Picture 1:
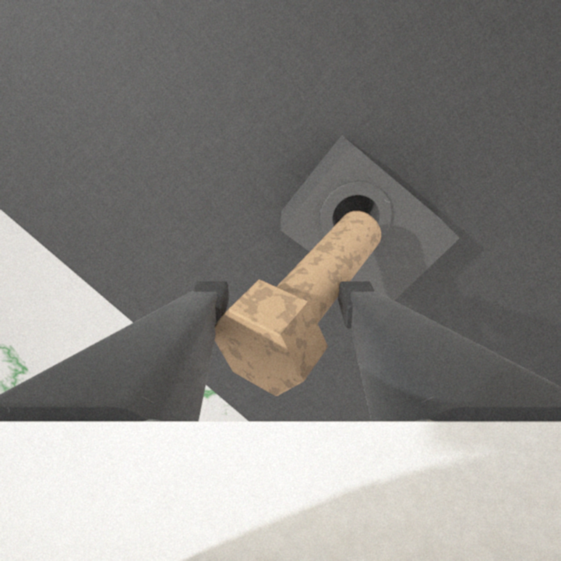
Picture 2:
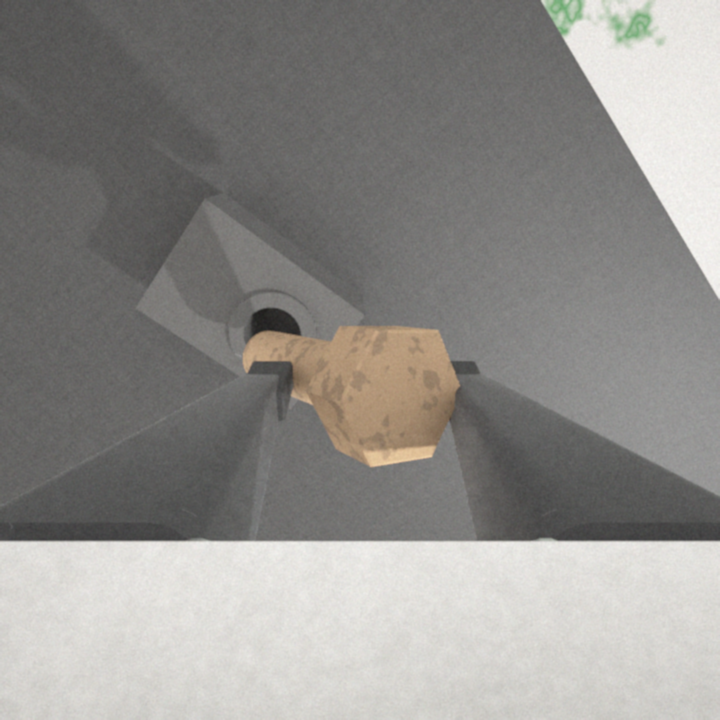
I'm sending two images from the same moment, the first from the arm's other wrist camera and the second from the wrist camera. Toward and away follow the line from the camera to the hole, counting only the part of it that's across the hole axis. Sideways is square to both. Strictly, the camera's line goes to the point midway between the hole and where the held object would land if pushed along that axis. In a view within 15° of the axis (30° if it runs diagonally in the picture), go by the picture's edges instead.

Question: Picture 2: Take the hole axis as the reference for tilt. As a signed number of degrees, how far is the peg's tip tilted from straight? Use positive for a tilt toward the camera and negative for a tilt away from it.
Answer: -24.9°

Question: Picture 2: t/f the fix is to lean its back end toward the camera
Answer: false

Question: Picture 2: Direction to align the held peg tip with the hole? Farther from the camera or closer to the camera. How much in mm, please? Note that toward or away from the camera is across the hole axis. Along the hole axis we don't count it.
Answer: closer, 1 mm

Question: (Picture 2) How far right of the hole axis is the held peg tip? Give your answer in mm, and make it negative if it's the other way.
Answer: +1

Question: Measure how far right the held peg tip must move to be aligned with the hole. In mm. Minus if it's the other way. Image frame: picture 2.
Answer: -1

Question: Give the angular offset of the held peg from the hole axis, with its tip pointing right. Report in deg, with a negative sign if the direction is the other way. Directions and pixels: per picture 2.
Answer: -22.9

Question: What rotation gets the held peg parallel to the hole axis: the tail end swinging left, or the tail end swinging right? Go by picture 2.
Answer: left
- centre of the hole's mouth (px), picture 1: [355, 217]
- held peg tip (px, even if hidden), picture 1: [361, 229]
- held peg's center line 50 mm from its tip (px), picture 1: [295, 307]
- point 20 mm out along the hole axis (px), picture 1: [363, 235]
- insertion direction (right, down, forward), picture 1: [0.02, -0.46, 0.89]
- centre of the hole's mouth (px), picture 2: [272, 335]
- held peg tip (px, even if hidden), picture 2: [267, 357]
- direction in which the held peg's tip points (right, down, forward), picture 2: [-0.53, -0.12, 0.84]
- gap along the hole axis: 18 mm
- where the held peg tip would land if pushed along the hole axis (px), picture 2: [274, 339]
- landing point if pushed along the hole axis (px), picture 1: [354, 214]
